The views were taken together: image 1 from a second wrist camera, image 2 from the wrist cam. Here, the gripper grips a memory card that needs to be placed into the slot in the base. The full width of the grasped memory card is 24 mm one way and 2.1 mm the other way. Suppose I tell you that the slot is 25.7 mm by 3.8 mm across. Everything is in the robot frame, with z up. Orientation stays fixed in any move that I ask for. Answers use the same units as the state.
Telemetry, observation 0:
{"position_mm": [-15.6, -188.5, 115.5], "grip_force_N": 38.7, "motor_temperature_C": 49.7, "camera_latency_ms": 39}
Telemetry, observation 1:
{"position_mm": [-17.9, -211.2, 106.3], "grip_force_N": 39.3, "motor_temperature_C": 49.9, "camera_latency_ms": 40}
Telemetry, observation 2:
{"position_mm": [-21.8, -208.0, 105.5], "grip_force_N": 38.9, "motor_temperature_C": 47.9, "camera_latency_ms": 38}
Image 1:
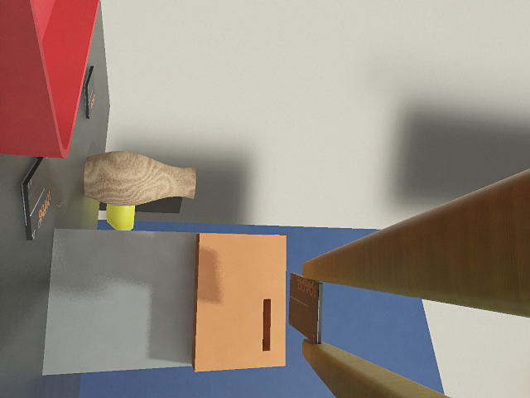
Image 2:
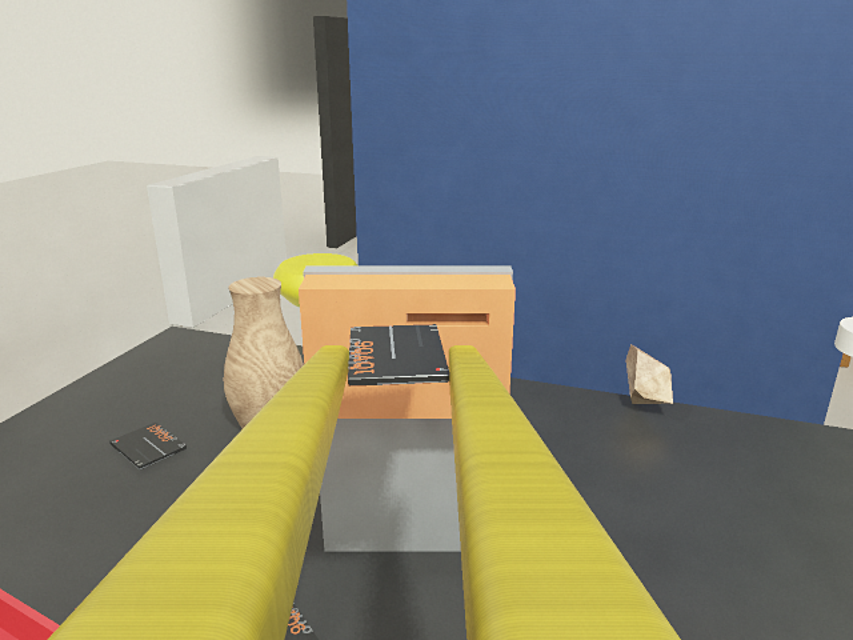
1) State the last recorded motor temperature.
47.9 C
